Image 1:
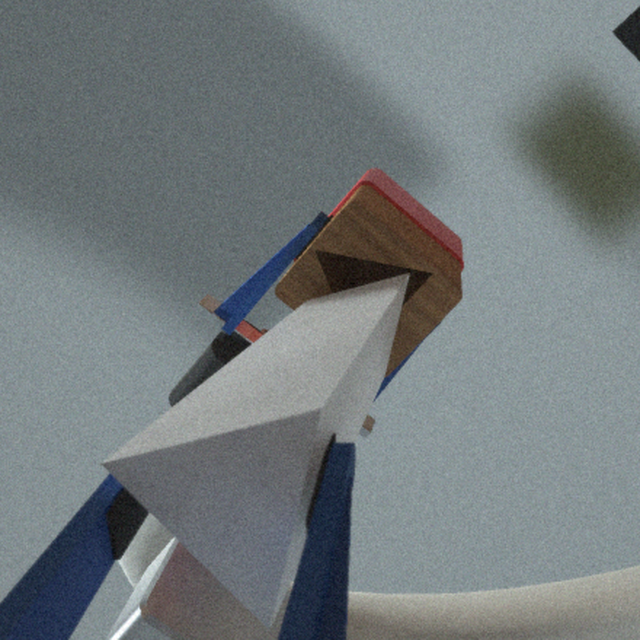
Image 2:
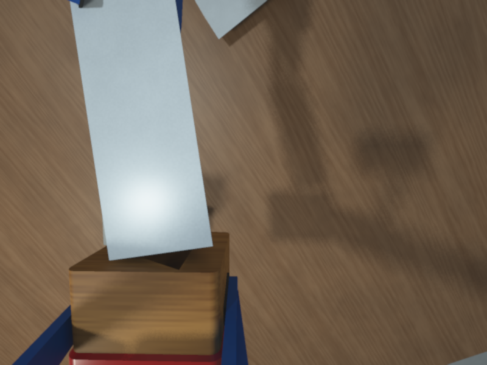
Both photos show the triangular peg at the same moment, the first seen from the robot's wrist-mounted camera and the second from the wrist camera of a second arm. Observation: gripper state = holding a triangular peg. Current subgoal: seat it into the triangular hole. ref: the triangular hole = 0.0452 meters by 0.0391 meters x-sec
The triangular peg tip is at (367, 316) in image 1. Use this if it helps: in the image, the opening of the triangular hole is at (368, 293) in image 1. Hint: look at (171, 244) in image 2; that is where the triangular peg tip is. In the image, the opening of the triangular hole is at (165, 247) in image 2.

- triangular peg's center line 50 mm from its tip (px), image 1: (331, 364)
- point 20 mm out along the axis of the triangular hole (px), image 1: (360, 316)
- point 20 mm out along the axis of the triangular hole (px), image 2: (164, 204)
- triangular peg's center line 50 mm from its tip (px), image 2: (154, 130)
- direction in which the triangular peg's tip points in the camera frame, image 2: [0.15, 0.99, 0.00]
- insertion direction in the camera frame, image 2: [0.00, 1.00, 0.08]
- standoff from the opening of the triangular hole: 3.3 mm
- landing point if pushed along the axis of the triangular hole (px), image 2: (171, 252)
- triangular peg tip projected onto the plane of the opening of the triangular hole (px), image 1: (368, 313)
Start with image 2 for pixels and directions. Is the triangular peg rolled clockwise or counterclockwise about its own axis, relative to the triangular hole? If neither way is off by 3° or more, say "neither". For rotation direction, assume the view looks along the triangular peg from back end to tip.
counterclockwise
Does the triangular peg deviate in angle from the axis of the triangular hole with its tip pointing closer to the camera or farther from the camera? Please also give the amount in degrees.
closer, 7°
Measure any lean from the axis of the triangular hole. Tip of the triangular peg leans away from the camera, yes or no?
No
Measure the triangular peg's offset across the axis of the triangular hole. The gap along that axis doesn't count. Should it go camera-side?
No.
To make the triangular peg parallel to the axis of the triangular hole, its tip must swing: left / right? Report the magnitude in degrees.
left, 7°
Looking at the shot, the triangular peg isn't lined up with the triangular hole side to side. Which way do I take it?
Left
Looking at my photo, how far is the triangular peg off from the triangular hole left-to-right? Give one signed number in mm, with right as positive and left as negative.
+2.8 mm
